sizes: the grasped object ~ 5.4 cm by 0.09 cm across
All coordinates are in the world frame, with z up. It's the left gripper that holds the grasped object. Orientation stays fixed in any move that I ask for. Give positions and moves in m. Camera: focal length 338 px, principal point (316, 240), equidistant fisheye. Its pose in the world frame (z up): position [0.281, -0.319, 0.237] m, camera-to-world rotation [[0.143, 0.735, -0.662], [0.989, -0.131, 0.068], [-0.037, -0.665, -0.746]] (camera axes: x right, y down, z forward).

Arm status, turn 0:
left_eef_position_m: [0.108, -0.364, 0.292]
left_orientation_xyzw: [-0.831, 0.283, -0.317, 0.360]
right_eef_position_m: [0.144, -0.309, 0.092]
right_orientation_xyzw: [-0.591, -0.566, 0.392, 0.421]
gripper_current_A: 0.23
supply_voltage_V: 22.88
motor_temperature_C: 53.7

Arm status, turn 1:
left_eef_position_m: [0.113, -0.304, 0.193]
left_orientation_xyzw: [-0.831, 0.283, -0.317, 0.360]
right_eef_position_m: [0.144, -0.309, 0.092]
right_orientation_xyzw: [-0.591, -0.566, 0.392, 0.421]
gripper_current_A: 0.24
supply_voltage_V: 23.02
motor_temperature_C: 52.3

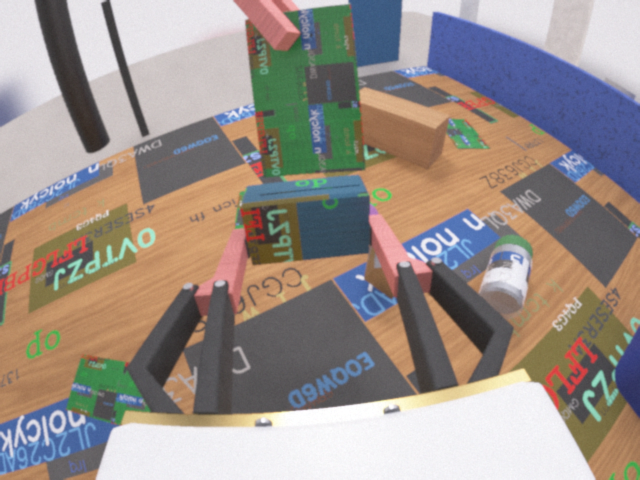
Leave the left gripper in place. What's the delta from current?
[0.000, 0.000, 0.000]
